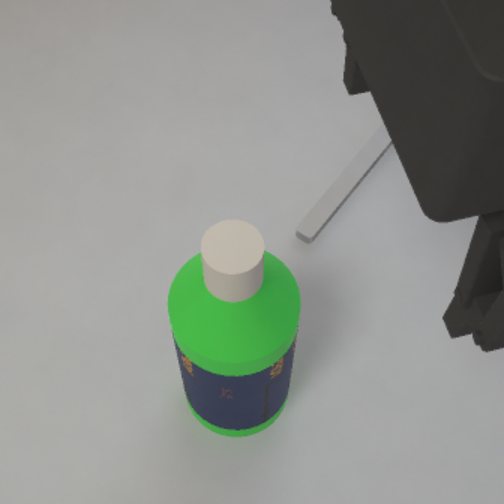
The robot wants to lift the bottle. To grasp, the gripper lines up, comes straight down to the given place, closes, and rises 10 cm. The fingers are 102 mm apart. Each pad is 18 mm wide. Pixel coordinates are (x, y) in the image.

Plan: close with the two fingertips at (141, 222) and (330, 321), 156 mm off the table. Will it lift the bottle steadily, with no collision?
Yes
